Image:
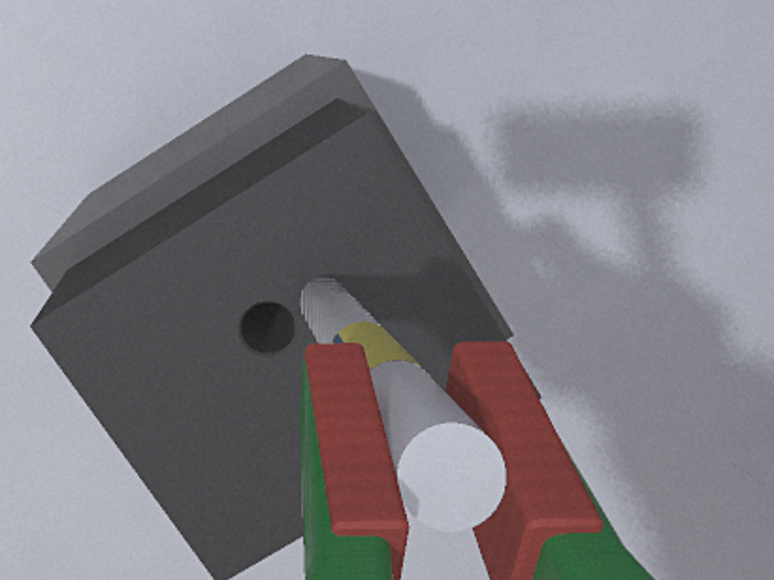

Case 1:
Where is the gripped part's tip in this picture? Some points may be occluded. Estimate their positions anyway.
[323, 301]

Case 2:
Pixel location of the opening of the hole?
[268, 329]

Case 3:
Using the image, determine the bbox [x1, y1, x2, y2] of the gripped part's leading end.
[301, 279, 345, 322]

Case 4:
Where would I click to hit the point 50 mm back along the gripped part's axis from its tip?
[364, 357]

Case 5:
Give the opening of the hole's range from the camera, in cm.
18.4 cm

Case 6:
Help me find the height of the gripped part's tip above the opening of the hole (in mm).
4 mm

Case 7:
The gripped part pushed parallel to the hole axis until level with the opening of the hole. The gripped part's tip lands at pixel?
[320, 295]

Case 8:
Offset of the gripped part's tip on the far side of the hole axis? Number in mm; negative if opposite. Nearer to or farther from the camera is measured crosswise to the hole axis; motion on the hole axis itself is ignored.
-5

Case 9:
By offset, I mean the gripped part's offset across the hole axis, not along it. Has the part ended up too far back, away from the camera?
No

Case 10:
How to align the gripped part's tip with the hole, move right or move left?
left

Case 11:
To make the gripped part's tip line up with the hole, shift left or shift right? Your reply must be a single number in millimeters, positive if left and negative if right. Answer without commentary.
14

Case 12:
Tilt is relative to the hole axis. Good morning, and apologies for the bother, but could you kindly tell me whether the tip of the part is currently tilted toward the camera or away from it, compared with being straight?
Away

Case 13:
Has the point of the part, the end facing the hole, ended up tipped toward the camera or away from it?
Away from it
